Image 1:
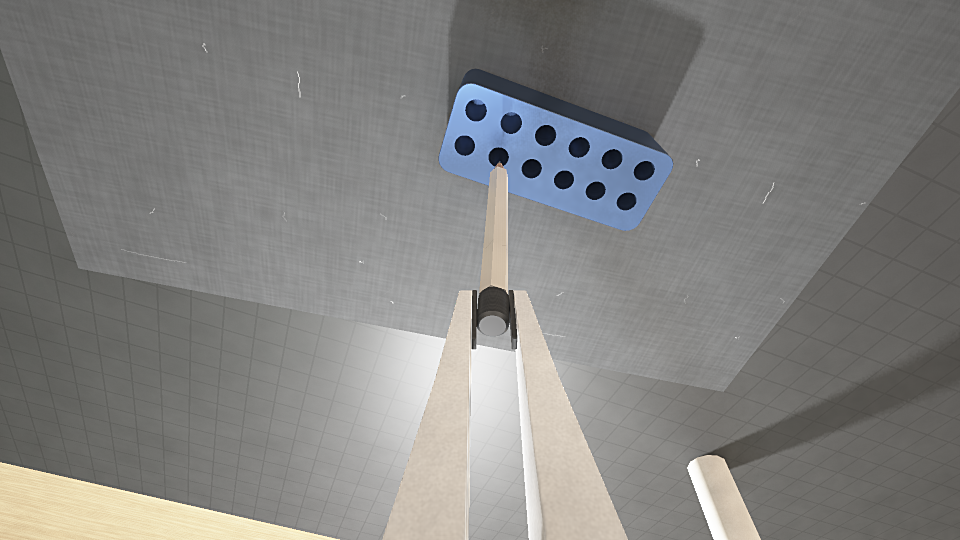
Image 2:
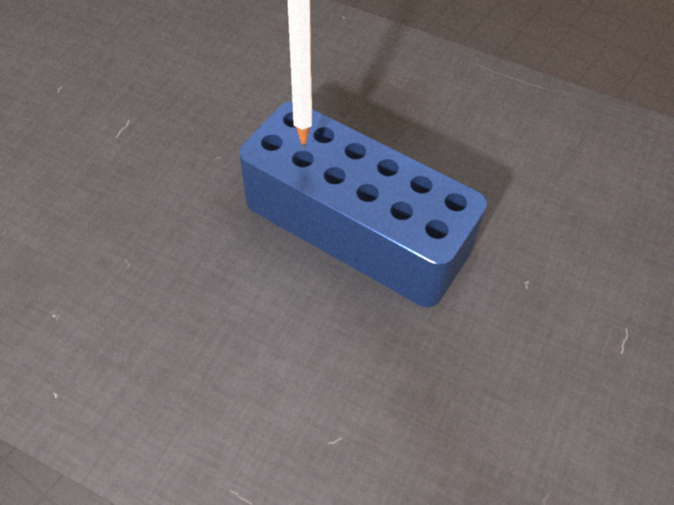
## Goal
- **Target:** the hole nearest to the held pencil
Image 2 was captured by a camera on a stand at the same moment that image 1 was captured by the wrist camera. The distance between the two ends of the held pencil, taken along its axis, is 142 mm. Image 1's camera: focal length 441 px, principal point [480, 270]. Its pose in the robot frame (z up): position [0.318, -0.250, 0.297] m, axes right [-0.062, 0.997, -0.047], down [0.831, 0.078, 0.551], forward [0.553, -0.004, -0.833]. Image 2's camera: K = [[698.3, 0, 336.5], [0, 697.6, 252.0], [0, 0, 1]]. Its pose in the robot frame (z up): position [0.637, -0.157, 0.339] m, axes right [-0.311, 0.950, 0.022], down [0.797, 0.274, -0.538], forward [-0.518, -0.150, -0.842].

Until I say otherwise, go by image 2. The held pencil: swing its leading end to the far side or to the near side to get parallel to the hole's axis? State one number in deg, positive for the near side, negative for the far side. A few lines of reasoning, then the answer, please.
Leading end at [303, 148]
50 mm back along its center line: [301, 77]
If it were straight, that would be at [302, 78]
The difference has a component of 0.4 px to the far side
At about 1.5 px/mm, that's 0.4 / 1.5 = 0.3 mm
Its tail end leans asin(0.3 / 50) = 0° that way
Answer: 0
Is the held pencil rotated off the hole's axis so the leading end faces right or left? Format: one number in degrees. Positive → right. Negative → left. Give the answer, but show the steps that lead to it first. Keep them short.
Leading end at [303, 148]
50 mm back along its center line: [301, 77]
If it were straight, that would be at [302, 78]
The difference has a component of 0.4 px left
At about 2.12 px/mm, that's 0.4 / 2.12 = 0.2 mm
Its tail end leans asin(0.2 / 50) = 0° that way
Answer: 0
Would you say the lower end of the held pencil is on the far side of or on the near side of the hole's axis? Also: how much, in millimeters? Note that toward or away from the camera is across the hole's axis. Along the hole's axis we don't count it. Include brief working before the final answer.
Image 2: leading end at [303, 148], hole at [302, 158]
Image 1: leading end at [499, 162], hole at [498, 157]
Let g be the gap along the axis, d the offset away from image 2's camera, and s the offset to the right in image 2
s ≈ 0.7 mm
In image 2 it looks 5.6 mm out along the axis: 0.65 g + 0.76 d = 5.6
In image 1 it looks 2.8 mm out along the axis: 0.33 g - 0.9 d - 0.29 s = 2.8
Solving: g = 8.8 mm, d = -0.1 mm
Answer: near side, 0.1 mm
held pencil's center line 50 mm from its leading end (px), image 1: [498, 198]
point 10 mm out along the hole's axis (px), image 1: [498, 163]
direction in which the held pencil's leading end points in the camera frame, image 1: [0.05, -0.55, 0.84]
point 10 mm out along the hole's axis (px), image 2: [302, 146]
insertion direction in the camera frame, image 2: [-0.02, 0.54, 0.84]
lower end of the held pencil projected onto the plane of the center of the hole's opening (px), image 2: [304, 159]
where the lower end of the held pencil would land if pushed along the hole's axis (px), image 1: [499, 157]
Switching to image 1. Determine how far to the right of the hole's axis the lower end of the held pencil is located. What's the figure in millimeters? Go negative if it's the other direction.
0.7
